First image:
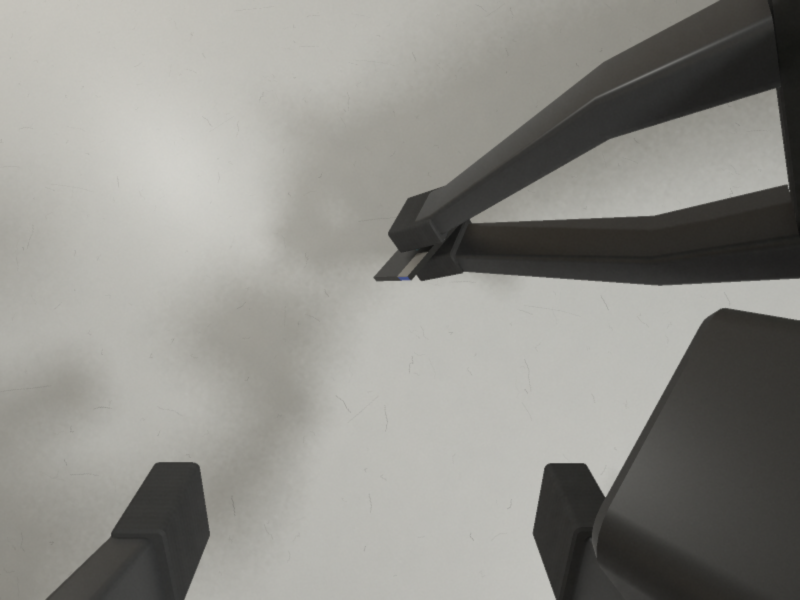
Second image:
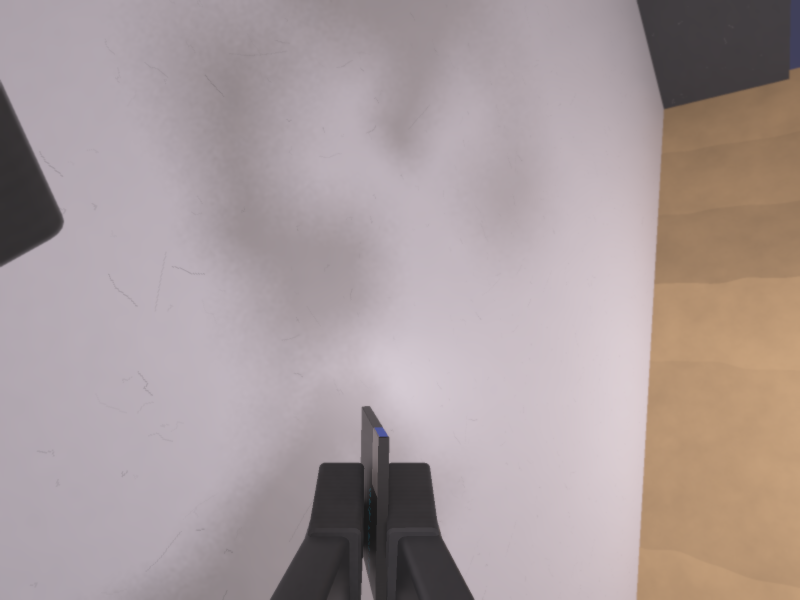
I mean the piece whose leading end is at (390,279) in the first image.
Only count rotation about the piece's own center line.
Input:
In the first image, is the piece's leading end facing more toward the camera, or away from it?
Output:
toward
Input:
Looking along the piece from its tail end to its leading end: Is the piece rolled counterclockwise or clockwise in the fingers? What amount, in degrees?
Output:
9.3° clockwise
